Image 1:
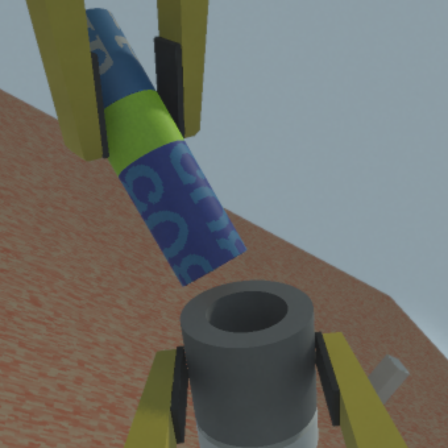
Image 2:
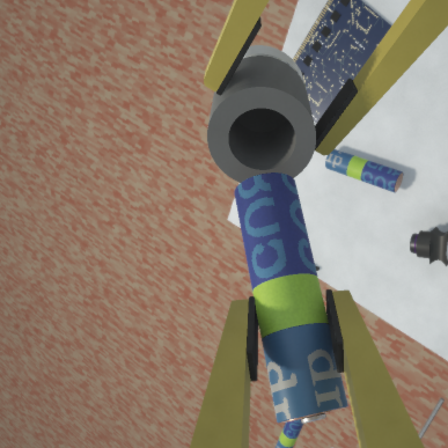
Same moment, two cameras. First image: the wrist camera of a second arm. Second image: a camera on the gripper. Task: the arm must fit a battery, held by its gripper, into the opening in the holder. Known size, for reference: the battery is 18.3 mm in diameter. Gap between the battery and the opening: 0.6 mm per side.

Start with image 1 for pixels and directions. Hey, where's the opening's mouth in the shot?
(246, 310)

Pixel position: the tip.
(215, 269)

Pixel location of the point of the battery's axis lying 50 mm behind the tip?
(110, 87)

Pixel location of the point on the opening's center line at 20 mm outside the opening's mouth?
(239, 232)

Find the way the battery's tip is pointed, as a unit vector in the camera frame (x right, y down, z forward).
[0.49, 0.87, 0.08]

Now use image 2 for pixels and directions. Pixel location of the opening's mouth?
(262, 140)

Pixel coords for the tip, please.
(265, 187)

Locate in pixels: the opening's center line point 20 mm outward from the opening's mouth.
(263, 174)

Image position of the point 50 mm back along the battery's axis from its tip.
(300, 356)

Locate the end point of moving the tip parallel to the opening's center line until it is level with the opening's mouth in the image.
(264, 175)

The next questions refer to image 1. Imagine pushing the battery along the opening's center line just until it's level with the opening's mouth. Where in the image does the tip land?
(218, 294)

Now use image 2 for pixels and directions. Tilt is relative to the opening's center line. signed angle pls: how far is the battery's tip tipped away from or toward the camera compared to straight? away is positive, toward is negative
-31.6°

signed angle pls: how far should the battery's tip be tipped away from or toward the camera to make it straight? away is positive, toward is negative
+31.6°

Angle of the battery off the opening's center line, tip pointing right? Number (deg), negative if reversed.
-9.0

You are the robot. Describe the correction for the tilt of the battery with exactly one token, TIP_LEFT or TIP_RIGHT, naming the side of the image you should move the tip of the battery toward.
TIP_RIGHT

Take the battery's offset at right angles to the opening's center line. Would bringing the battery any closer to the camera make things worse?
No

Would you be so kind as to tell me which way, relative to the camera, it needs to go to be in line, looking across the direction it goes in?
Toward the camera

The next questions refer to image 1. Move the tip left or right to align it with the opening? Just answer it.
right

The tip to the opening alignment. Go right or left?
right

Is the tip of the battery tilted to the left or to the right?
The tip is tilted to the right.

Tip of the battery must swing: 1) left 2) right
1
